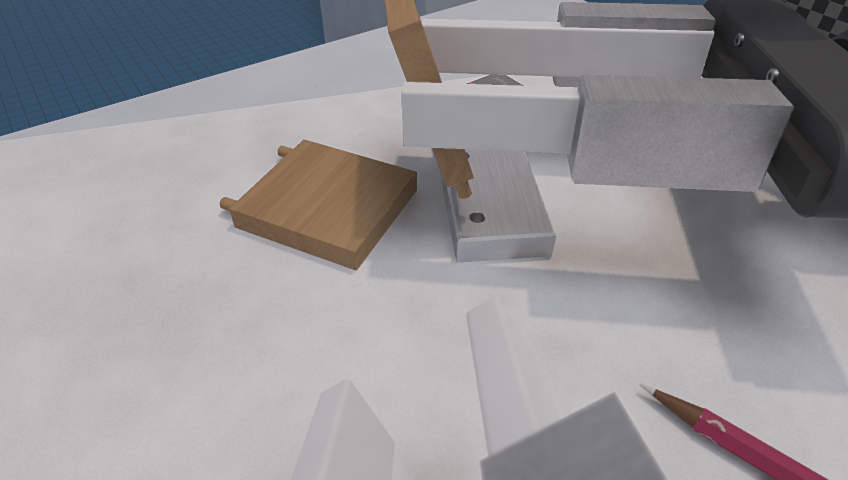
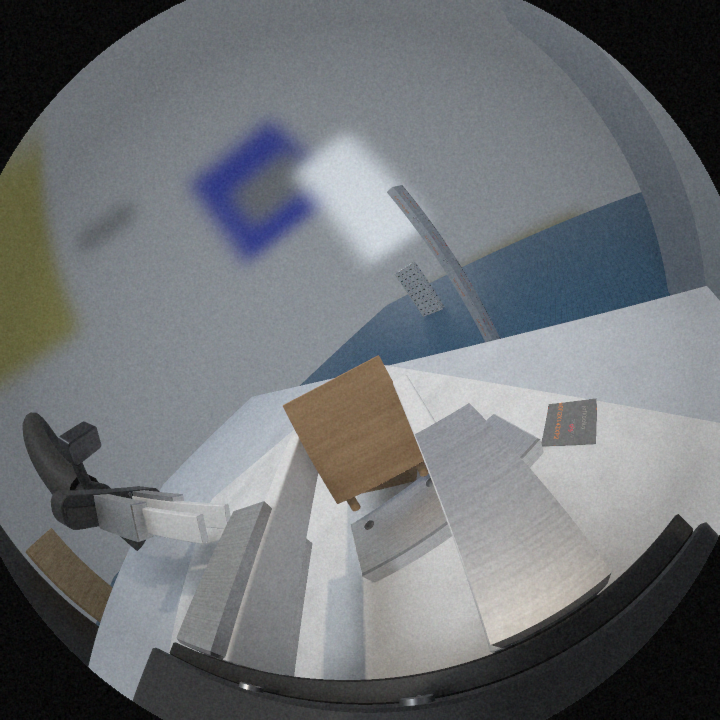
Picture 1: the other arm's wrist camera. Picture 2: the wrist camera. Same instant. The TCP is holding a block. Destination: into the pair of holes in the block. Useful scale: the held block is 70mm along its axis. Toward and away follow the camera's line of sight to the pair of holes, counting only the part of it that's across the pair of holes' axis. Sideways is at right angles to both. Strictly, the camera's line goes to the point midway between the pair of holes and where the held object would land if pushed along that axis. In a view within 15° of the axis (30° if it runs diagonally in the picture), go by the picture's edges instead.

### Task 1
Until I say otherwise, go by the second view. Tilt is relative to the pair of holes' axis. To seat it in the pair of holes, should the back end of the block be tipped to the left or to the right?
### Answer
left
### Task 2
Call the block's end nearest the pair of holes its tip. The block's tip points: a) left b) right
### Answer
a
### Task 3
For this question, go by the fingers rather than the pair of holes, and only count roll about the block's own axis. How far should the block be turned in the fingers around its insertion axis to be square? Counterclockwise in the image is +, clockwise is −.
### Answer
-11.2°
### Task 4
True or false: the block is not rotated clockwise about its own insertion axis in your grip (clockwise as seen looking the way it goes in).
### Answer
True
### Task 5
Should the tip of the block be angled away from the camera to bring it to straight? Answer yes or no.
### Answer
yes
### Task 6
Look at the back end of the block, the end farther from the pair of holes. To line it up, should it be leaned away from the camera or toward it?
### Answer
Toward it
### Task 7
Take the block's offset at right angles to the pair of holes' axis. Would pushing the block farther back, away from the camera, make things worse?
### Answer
Yes
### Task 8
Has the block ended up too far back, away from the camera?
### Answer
Yes
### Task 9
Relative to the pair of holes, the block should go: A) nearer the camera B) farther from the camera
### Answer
A
